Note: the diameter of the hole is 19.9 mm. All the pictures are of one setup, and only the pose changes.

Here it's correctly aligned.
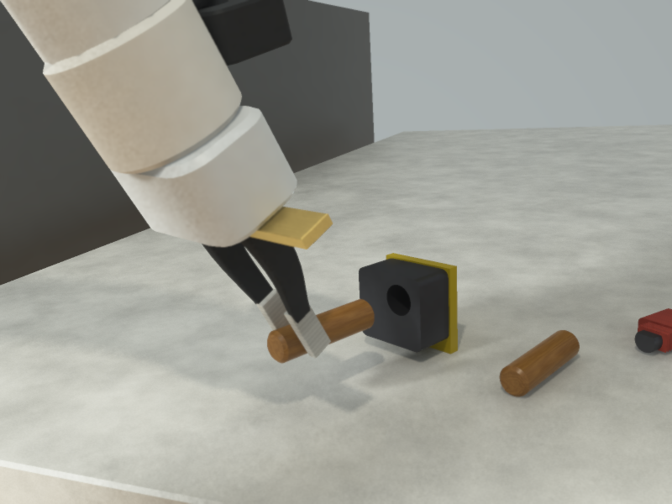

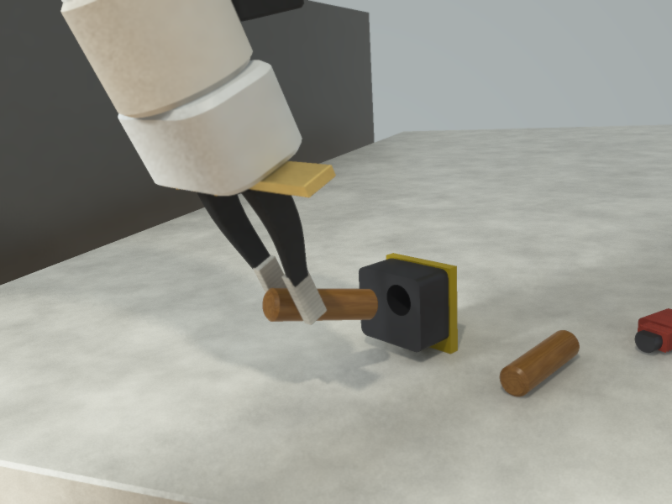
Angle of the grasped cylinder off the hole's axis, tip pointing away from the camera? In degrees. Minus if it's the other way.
-3.3

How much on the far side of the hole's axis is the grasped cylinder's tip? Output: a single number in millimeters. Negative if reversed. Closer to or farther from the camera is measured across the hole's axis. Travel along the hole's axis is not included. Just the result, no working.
-5.3
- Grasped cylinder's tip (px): [370, 304]
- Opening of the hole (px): [398, 300]
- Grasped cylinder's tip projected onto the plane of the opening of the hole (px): [401, 292]

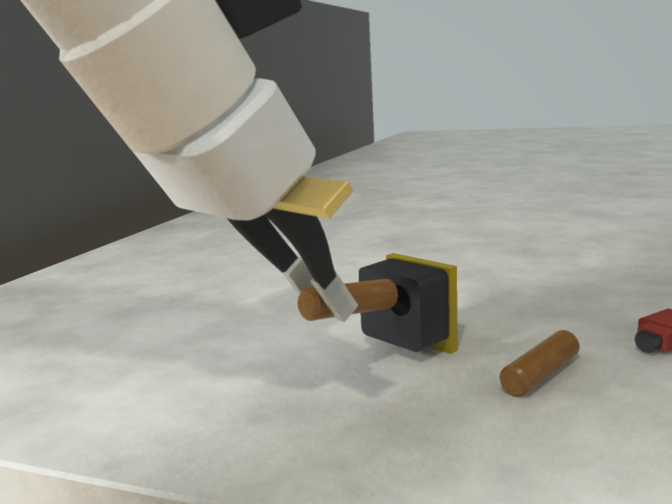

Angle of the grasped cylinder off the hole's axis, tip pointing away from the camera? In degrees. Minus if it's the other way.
+6.7

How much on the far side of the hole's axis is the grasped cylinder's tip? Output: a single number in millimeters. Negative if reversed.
-3.4
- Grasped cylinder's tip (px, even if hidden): [388, 293]
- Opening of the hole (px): [398, 300]
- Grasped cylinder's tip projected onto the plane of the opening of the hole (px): [398, 289]

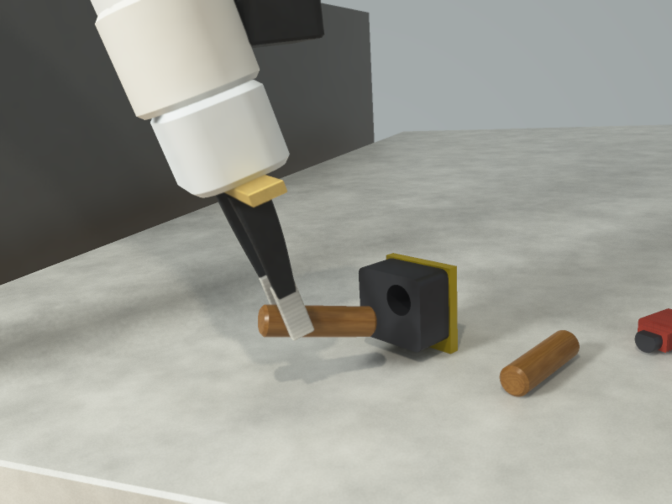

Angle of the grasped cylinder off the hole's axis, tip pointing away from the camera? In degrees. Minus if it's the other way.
-14.6

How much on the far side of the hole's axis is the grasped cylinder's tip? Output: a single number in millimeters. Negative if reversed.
-0.3
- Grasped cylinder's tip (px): [371, 321]
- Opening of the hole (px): [398, 300]
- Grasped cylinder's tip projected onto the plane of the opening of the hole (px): [402, 309]
